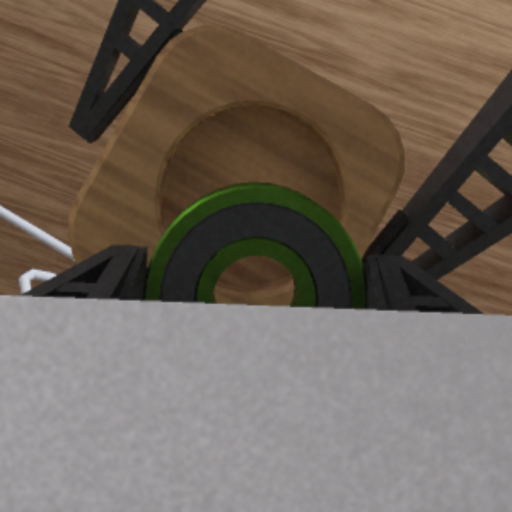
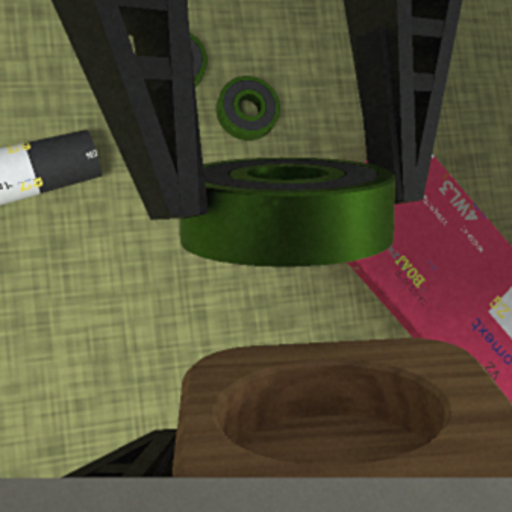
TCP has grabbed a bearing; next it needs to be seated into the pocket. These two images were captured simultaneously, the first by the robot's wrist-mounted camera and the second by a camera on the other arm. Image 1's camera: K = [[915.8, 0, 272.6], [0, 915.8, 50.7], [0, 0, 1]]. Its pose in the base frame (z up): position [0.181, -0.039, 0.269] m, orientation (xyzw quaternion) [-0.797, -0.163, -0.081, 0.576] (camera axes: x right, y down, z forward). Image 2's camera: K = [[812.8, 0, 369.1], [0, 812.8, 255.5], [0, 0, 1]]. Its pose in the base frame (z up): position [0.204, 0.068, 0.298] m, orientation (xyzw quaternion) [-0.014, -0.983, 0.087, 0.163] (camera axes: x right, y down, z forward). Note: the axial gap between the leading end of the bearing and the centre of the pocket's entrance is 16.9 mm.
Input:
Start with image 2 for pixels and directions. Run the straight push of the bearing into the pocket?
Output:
No. Move the bearing 4.8 mm right and 7.5 mm toward the camera. Then slide it straight in.

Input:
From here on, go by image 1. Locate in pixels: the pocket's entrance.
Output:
(253, 198)

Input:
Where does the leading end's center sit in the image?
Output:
(254, 288)

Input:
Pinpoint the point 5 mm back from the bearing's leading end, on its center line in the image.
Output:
(255, 295)

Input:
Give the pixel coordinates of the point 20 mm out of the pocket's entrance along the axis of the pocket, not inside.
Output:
(258, 210)

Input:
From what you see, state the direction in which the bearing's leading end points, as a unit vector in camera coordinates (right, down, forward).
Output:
[-0.05, 0.09, 0.99]

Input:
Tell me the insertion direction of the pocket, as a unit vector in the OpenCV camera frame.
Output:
[-0.05, 0.09, 0.99]

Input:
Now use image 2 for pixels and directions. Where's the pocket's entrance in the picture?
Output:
(332, 404)

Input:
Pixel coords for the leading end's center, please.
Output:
(288, 237)

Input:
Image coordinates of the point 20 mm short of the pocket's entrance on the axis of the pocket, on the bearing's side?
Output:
(333, 226)

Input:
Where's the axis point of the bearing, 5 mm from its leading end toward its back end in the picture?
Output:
(287, 193)

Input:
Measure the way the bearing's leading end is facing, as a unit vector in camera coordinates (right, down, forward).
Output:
[-0.02, 0.96, 0.27]

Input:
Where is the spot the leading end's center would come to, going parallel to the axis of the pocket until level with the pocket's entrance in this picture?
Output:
(289, 377)

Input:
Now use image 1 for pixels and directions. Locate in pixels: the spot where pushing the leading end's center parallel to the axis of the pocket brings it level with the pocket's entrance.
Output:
(250, 266)

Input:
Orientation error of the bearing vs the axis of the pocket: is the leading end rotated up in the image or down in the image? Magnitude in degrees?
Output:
0°
